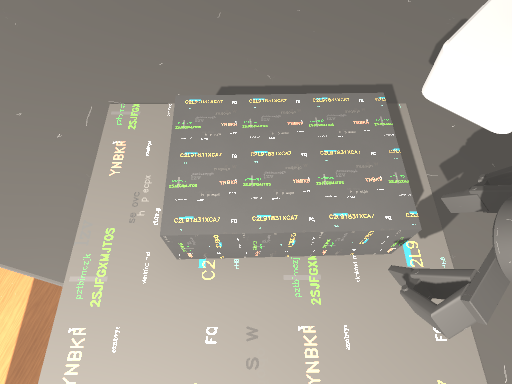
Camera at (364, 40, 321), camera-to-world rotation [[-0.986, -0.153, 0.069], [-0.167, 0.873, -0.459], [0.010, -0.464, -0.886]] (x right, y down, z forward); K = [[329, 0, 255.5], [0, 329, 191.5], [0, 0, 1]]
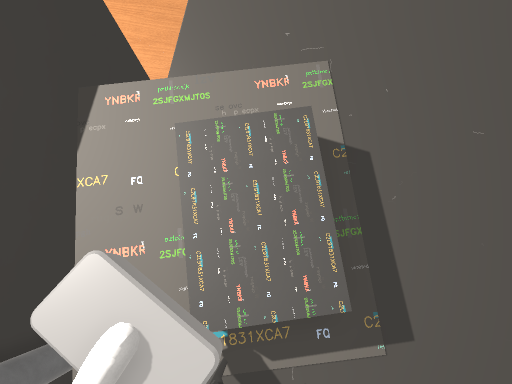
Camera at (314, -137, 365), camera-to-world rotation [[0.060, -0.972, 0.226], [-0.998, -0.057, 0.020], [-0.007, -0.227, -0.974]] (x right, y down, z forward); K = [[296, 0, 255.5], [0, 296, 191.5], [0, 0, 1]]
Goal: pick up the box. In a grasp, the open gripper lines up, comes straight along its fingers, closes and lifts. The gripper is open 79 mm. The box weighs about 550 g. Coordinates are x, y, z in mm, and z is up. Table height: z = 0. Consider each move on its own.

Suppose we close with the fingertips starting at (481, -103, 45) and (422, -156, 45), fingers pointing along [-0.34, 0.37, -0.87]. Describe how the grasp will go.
A finger hits the box on the way in.

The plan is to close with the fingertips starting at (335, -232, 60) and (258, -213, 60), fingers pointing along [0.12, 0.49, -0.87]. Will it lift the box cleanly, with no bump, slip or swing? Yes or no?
No
